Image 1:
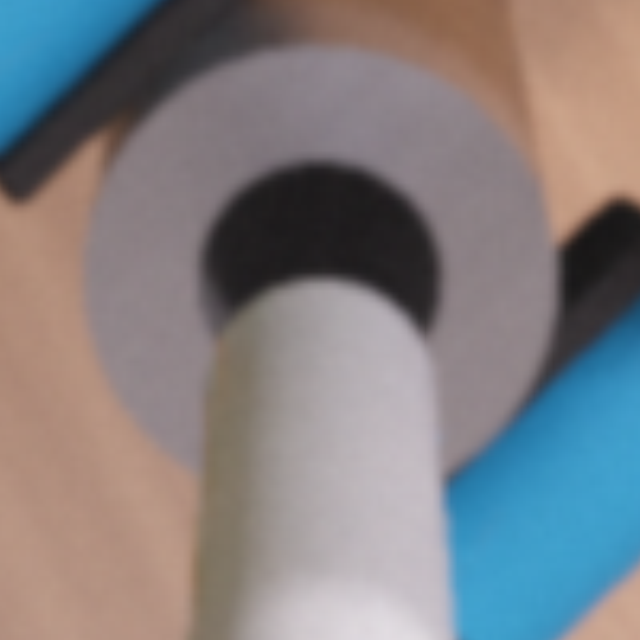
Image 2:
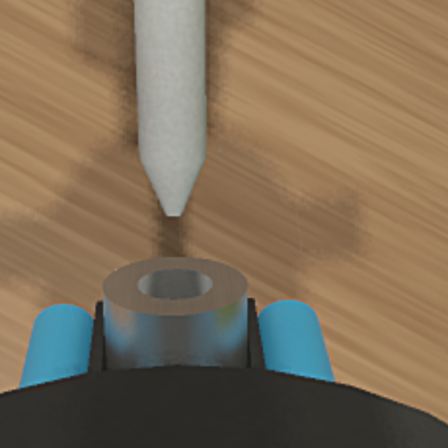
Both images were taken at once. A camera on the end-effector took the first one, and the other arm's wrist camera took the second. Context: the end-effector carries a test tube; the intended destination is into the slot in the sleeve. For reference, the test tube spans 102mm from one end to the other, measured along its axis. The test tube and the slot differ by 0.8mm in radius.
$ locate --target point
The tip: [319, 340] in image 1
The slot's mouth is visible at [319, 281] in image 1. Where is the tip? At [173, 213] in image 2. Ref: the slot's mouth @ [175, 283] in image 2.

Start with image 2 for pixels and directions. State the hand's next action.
It's lined up and straight, so slide it straight in.
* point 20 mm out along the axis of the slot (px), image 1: [319, 407]
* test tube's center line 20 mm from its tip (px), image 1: [319, 479]
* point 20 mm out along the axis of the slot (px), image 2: [172, 139]
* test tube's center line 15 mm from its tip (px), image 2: [171, 100]
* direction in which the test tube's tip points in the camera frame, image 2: [0.02, 0.95, 0.32]
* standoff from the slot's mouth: 10 mm
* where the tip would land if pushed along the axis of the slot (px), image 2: [175, 283]
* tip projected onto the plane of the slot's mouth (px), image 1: [319, 281]
